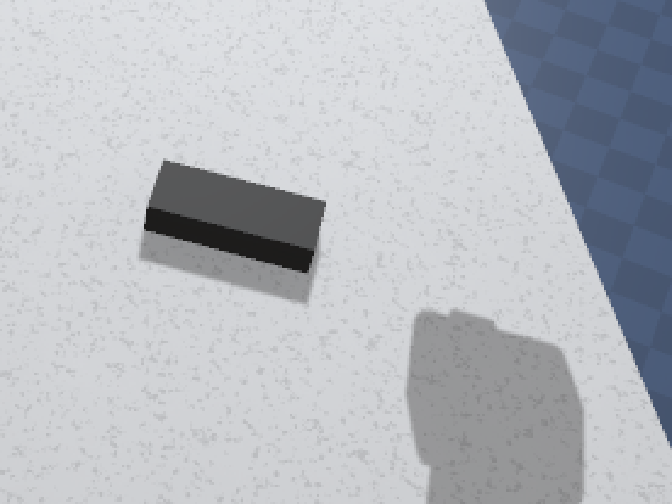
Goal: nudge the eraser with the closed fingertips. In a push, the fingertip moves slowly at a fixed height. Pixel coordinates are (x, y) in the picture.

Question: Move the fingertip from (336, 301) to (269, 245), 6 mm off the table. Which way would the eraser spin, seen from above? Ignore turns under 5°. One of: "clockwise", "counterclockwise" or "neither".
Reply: counterclockwise
